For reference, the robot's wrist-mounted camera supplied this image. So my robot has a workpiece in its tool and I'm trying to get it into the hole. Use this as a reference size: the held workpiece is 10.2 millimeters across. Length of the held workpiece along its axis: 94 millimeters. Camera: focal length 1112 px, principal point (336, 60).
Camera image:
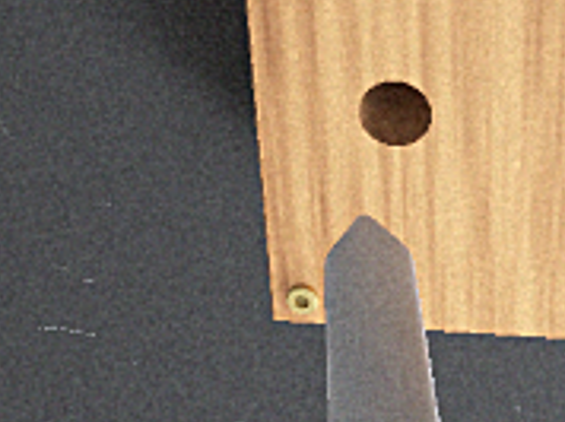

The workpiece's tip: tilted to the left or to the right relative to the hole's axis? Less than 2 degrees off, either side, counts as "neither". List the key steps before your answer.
Tip at (364, 223)
30 mm back along its center line: (381, 400)
If it were straight, that would be at (323, 398)
The difference has a component of 57.3 px to the right
At about 10.58 px/mm, that's 57.3 / 10.58 = 5.4 mm
Its rear end leans asin(5.4 / 30) = 10° that way, so its tip points to the left
So: Left
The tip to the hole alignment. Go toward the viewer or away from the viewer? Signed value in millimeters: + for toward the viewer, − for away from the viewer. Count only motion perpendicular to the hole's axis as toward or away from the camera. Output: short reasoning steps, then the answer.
Tip at (364, 223), hole at (395, 113)
Gap along the axis ≈ 32.8 mm
Pushed straight in, it lands at (393, 98)
Its miss has a component of 14.7 px toward the viewer
Scale that way ≈ 6.05 px/mm
Offset = 14.7 / 6.05 = 2.4 mm
So: -2.4
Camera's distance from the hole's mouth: 16.3 cm
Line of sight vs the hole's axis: 28 degrees
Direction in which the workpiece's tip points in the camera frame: [-0.03, -0.43, 0.90]
